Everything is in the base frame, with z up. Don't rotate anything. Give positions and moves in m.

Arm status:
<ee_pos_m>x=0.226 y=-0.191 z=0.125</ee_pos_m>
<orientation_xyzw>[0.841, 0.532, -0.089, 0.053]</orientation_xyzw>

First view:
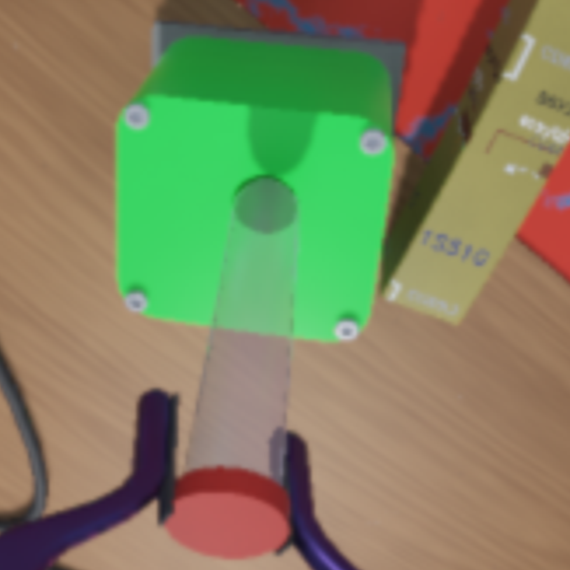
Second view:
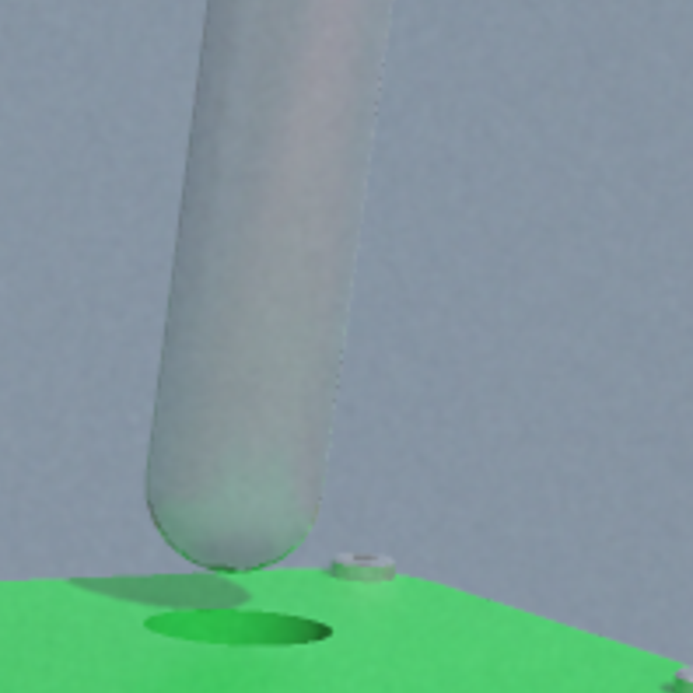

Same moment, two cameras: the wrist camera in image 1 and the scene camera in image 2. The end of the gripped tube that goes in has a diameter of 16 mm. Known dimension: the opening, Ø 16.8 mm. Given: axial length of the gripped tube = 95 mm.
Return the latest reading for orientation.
[0.841, 0.532, -0.089, 0.053]
